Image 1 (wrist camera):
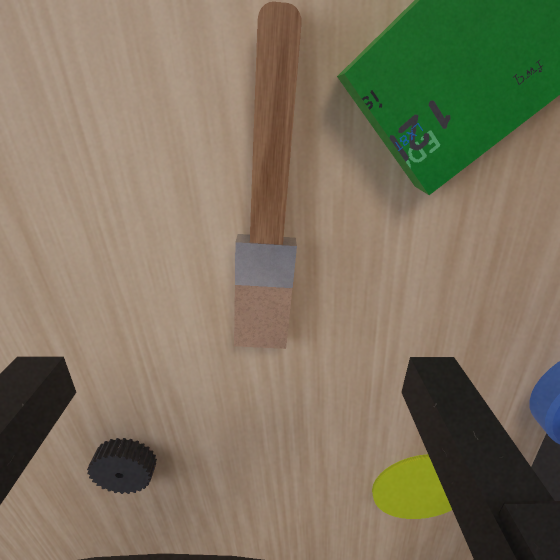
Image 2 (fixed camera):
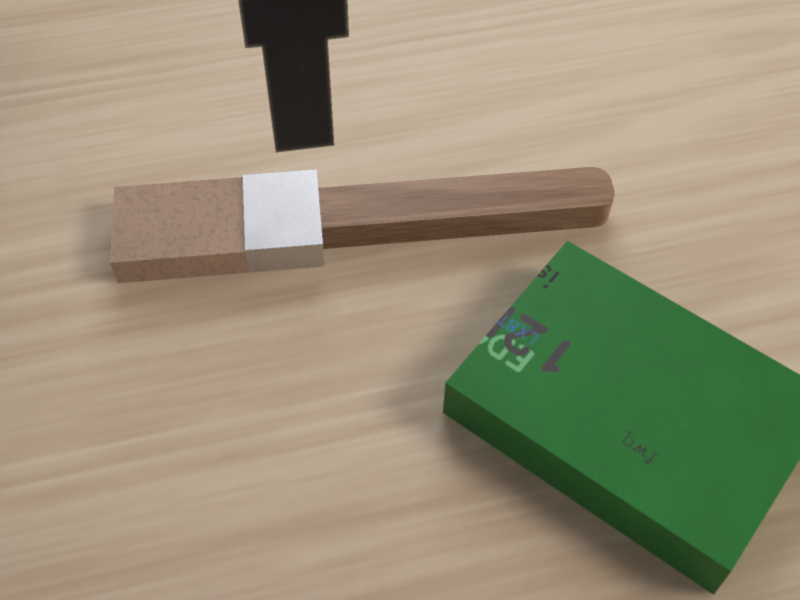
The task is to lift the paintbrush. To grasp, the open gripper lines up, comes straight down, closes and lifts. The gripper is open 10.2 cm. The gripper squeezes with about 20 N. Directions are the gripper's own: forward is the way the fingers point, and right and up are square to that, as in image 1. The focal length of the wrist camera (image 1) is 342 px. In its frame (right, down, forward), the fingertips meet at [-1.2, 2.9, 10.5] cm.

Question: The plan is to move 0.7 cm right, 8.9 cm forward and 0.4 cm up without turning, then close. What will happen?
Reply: The fingers miss it, and close on air.

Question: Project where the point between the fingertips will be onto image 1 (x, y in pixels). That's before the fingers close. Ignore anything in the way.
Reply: [266, 249]
